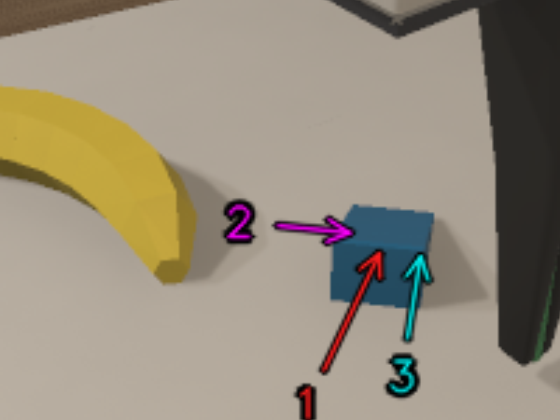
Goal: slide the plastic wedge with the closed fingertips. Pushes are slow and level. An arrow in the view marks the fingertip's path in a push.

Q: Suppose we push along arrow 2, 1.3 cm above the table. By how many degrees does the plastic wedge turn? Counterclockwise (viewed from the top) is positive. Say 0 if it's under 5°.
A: 0
